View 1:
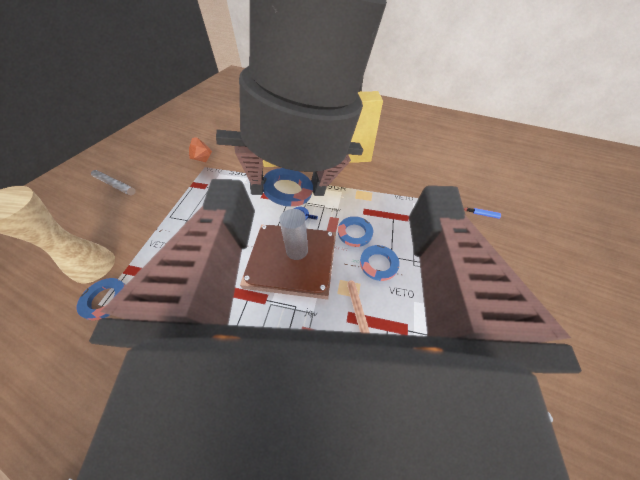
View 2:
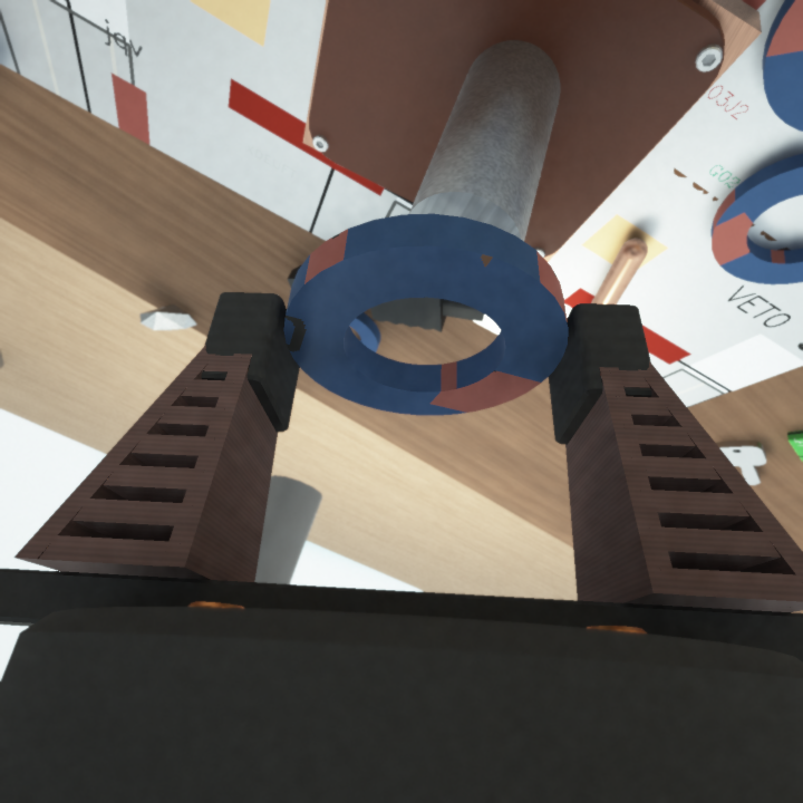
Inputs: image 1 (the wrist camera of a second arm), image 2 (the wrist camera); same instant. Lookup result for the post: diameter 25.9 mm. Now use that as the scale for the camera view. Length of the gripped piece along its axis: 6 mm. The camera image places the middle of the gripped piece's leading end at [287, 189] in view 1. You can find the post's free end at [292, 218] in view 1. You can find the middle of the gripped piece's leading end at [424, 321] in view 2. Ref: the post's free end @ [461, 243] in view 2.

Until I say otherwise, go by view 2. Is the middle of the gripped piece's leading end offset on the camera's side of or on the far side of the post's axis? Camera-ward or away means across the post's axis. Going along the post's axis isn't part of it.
camera's side
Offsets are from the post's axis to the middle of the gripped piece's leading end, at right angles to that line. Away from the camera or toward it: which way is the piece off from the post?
toward
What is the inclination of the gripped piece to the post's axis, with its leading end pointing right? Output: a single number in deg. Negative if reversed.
-13
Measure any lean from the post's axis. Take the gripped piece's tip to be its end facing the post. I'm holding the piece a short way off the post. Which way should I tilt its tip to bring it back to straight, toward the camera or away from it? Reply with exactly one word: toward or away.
toward
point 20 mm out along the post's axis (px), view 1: [290, 204]
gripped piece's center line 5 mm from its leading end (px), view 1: [288, 184]
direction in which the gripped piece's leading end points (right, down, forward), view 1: [-0.22, 0.63, 0.75]
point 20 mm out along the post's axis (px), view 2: [438, 313]
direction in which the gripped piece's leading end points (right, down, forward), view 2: [0.06, -0.87, 0.49]
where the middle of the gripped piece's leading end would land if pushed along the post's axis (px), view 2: [464, 206]
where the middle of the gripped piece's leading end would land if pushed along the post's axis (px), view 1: [290, 211]
